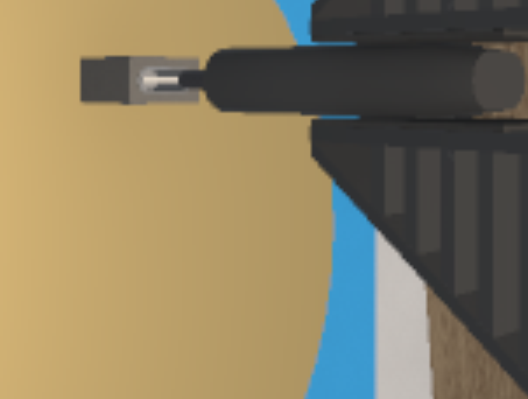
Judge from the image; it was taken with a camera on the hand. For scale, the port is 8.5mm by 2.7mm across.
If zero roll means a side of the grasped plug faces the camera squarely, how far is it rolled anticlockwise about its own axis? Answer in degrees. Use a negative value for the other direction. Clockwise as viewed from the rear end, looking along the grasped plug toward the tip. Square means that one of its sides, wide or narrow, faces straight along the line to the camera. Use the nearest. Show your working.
Across its tip, its midline runs from (201, 89) to (201, 70)
Square to the camera, that would run from (201, 89) to (201, 70)
So it's rolled about 0°
So: 0
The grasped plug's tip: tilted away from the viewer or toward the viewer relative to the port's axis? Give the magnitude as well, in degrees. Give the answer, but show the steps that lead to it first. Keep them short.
If it were straight, the grasped plug would be seen about 41° from end-on
It's seen about 41° from end-on
Its rear end leans 41 - 41 = 0°
So: 0°
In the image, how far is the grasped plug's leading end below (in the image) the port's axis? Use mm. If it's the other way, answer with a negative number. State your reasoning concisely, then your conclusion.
Tip at (201, 80), port at (165, 80)
Gap along the axis ≈ 7.2 mm
Pushed straight in, it lands at (166, 80)
Its miss has a component of 0.1 px toward the top of the picture
Scale that way ≈ 7.39 px/mm
Offset = 0.1 / 7.39 = 0.0 mm
So: 0.0
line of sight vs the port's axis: 39°
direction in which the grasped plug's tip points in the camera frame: [-0.74, 0.00, 0.67]
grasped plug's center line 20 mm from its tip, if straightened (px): (312, 80)
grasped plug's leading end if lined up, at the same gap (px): (201, 80)
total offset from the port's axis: 0.1 mm
